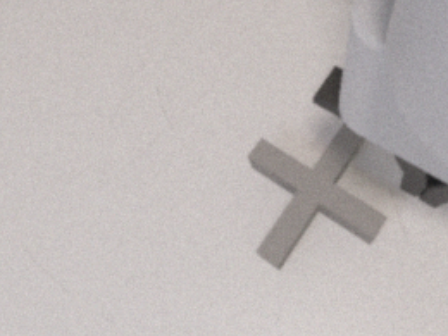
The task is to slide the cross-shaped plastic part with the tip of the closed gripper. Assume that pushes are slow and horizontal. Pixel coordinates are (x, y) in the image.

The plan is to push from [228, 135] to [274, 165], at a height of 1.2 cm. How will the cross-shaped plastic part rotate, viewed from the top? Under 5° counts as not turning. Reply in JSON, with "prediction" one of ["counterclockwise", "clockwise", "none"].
{"prediction": "none"}
